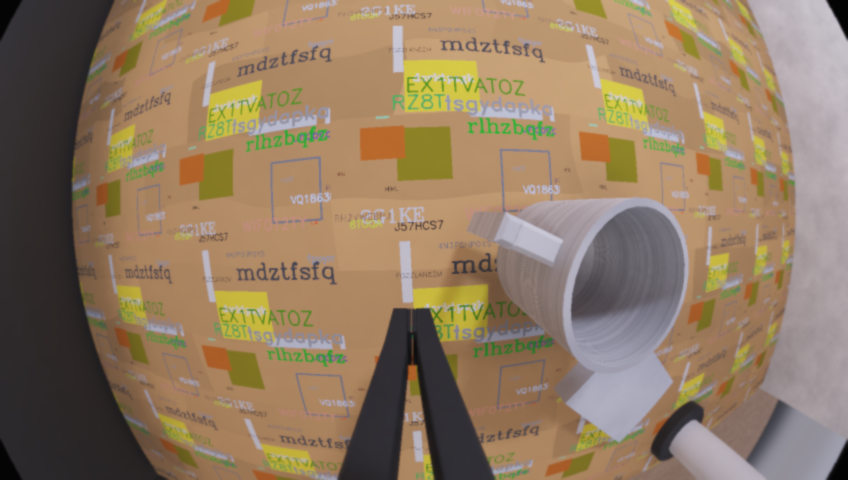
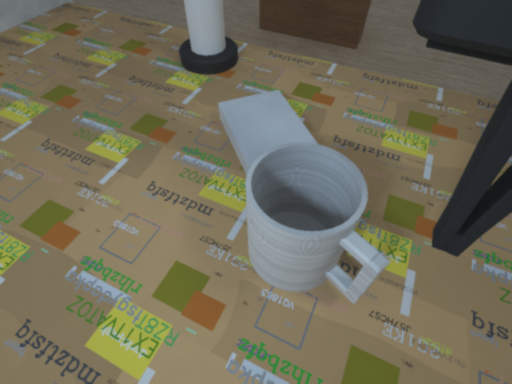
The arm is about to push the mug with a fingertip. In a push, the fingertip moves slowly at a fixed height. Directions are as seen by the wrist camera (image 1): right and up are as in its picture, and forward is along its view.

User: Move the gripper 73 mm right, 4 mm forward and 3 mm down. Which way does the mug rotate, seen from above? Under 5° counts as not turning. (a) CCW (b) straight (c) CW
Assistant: a
